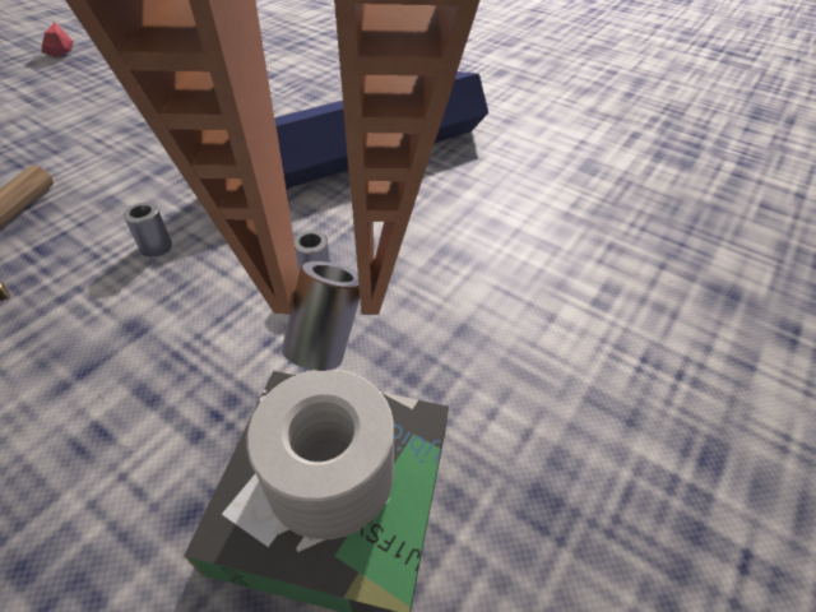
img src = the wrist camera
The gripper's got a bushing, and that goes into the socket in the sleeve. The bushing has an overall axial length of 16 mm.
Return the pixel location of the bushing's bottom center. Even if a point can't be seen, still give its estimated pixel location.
[312, 354]
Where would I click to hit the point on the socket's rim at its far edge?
[315, 399]
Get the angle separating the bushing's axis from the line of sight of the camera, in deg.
62 deg
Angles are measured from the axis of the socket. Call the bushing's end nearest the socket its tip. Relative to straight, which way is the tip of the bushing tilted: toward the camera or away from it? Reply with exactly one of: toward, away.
toward
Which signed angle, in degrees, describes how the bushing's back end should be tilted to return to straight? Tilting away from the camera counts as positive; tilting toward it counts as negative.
-21°
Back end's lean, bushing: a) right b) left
a
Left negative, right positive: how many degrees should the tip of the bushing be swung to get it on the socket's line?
22°
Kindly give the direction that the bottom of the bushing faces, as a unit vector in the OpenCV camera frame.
[-0.29, 0.89, 0.34]
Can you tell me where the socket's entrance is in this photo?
[320, 427]
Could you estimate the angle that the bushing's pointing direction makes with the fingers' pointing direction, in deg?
30 deg
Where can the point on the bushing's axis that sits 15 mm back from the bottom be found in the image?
[332, 276]
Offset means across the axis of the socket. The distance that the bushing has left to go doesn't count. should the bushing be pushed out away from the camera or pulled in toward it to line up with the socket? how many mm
pulled in toward the camera, 5 mm
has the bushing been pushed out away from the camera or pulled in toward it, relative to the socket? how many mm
pushed out away from the camera, 5 mm
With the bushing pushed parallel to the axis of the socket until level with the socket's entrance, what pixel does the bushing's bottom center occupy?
[322, 404]
